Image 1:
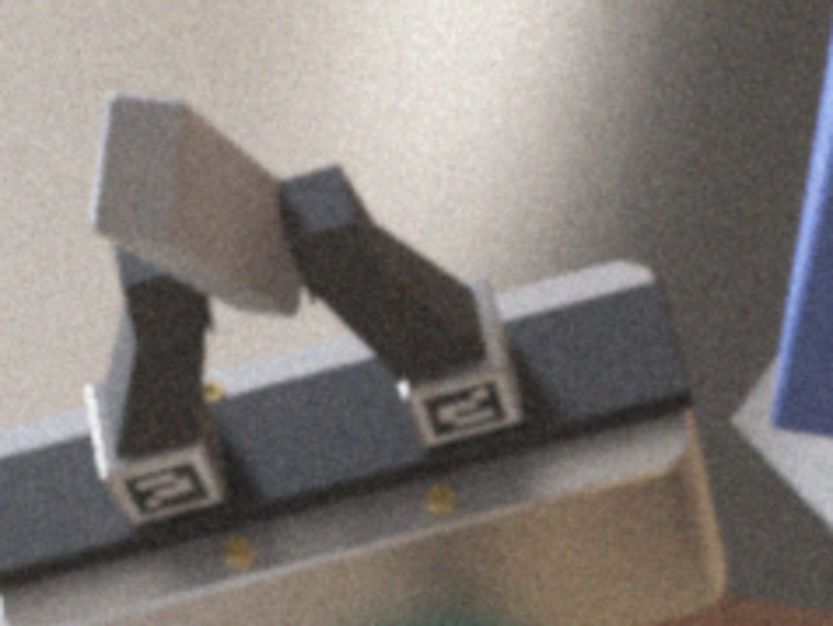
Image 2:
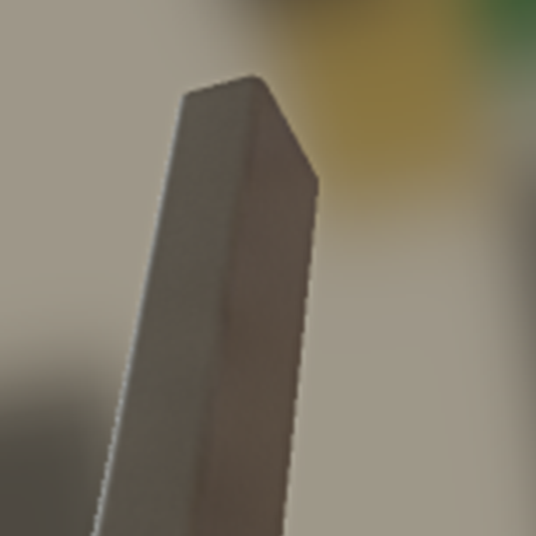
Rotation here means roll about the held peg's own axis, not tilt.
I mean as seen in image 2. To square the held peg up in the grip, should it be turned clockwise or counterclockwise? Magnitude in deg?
Clockwise, 22.6 degrees
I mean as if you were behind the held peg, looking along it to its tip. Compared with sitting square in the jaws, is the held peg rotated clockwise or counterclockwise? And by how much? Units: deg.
Counterclockwise, 22.6 degrees
